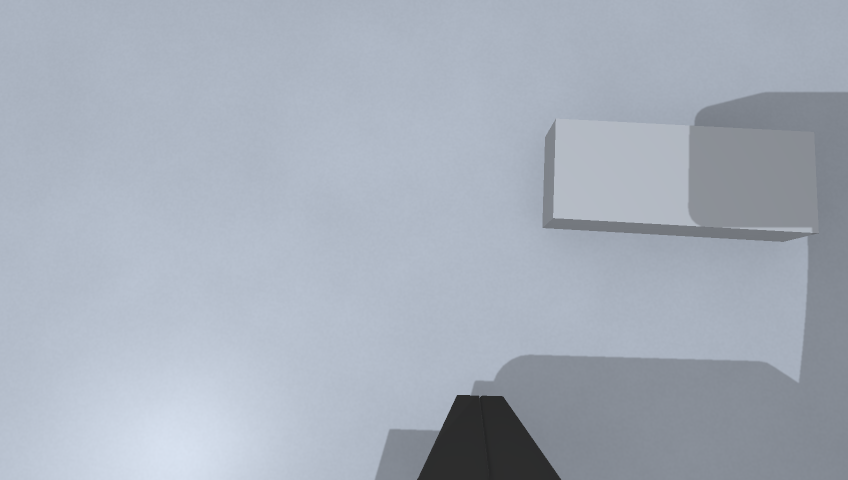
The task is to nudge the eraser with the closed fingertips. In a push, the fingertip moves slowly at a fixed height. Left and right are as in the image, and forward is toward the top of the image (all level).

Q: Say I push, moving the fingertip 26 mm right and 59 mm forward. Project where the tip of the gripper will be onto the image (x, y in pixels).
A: (587, 146)

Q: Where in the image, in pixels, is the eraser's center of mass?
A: (672, 181)

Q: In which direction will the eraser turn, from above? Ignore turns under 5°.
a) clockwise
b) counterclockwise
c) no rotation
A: a
